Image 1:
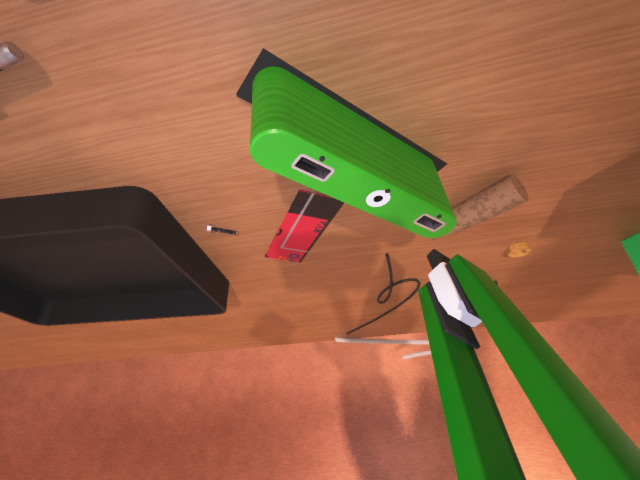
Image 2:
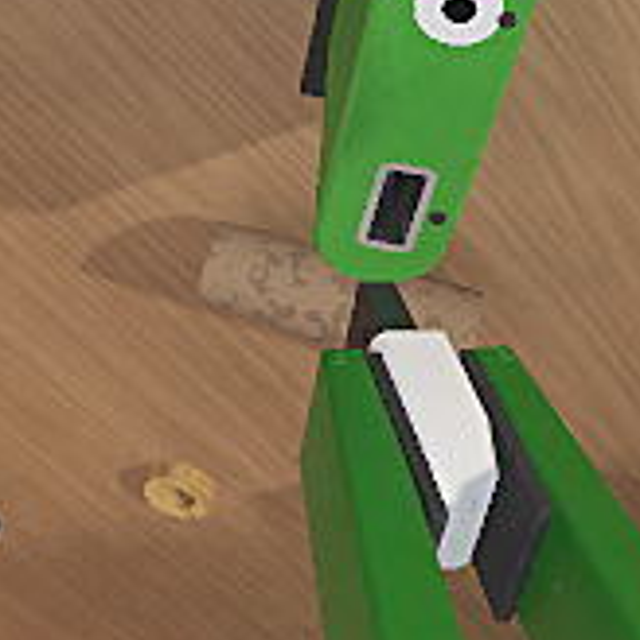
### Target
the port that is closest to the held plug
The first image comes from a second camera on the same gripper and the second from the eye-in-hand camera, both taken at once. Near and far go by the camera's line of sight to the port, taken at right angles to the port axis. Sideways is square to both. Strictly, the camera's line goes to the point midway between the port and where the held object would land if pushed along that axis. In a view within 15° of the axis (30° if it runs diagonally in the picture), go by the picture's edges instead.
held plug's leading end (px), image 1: (440, 258)
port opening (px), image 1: (429, 222)
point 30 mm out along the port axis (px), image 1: (450, 284)
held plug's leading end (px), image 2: (367, 324)
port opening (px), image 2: (396, 208)
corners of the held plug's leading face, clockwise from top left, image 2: (357, 280), (395, 280), (375, 366), (339, 367)
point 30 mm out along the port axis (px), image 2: (385, 411)
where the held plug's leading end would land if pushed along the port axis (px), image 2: (373, 221)
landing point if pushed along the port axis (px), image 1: (430, 227)

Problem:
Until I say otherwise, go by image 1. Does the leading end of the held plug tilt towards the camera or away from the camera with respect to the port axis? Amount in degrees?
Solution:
22° away

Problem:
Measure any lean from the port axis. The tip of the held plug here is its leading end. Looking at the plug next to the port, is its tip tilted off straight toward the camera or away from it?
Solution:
Its tip is tilted off away from the camera.

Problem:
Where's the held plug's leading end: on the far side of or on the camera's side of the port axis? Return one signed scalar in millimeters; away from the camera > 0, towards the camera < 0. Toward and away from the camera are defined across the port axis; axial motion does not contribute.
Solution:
4

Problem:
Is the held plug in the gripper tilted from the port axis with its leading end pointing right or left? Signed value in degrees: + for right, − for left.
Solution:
-4

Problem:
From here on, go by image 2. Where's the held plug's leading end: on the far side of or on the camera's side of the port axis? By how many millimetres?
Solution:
2 mm to the far side

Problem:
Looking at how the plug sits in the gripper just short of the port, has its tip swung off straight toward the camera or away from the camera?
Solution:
Its tip has swung 14° away from the camera.

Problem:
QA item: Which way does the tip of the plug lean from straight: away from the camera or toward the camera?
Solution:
The tip leans 14° away from the camera.
